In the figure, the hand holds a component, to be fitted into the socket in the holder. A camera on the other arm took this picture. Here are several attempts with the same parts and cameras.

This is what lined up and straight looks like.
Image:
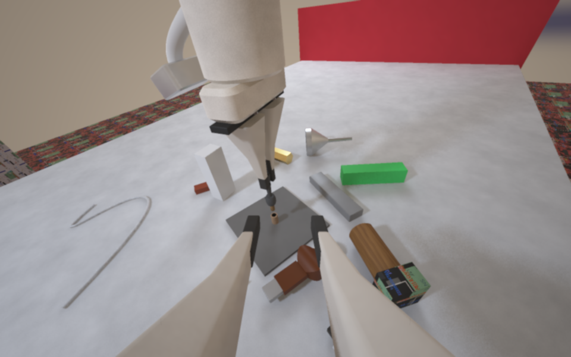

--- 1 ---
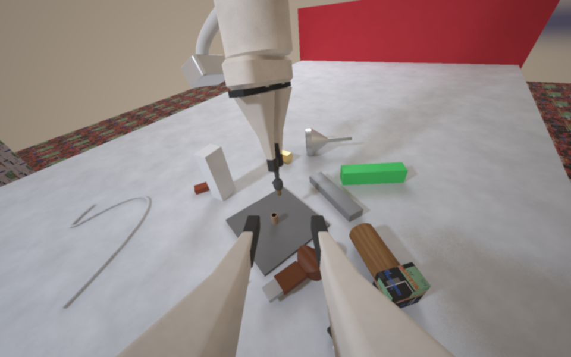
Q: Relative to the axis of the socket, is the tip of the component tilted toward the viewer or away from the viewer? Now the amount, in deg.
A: 0 degrees

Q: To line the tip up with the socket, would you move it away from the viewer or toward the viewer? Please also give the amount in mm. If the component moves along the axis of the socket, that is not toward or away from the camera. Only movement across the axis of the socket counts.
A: toward, 21.5 mm
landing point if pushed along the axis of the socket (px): (280,202)

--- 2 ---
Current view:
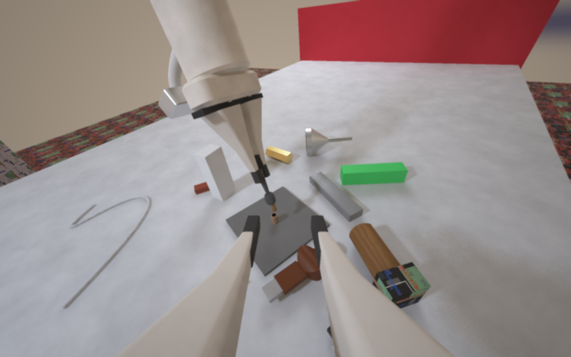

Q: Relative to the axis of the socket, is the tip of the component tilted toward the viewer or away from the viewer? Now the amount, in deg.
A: toward, 20 degrees

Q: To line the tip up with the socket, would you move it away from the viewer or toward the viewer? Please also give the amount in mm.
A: away, 4.2 mm
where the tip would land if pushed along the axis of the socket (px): (276,216)

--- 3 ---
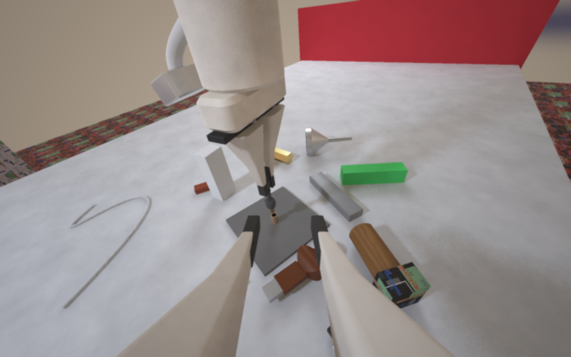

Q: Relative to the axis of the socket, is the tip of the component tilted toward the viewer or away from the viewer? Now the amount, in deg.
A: away, 7 degrees

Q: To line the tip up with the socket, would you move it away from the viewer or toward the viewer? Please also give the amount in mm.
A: toward, 0.8 mm
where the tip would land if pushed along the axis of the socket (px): (273,214)

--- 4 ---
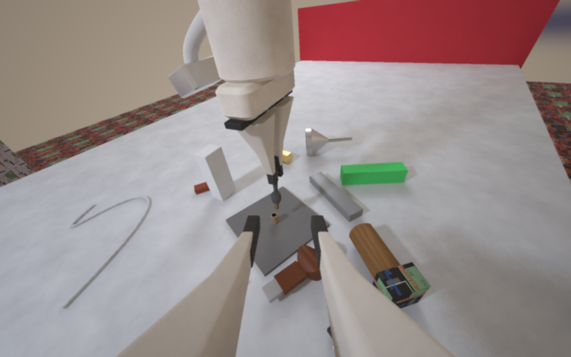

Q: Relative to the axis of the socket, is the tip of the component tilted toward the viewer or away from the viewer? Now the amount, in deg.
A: toward, 7 degrees

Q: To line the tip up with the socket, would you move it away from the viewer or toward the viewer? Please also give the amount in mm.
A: toward, 3.3 mm
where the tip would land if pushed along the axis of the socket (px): (277,212)

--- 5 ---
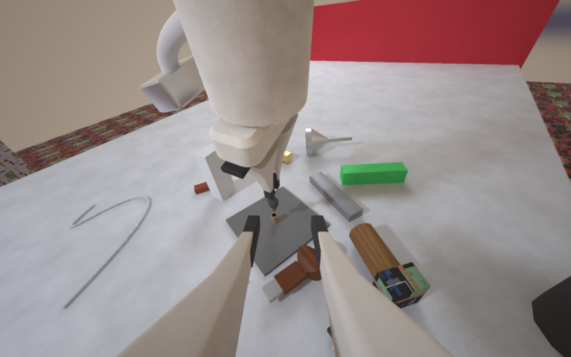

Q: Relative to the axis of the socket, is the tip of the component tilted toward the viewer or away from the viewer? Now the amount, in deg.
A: away, 15 degrees

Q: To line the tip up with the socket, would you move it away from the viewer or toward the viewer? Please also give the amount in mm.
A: toward, 2.9 mm
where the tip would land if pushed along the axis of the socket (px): (275,213)

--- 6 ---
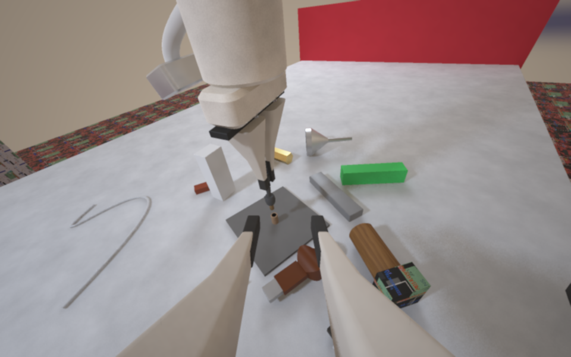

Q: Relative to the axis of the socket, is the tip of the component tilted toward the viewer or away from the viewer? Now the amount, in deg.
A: away, 3 degrees

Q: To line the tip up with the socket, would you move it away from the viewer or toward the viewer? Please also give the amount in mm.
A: toward, 1.5 mm
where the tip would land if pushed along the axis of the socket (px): (273,214)

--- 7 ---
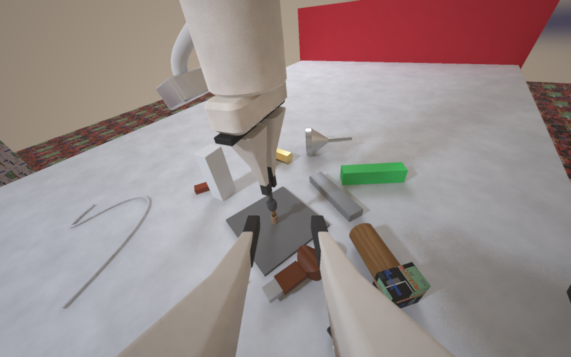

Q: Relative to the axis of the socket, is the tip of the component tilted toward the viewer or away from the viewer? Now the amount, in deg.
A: 0 degrees

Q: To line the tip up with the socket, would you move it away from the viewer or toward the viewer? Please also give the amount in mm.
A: 0.0 mm
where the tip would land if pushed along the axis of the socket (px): (274,214)
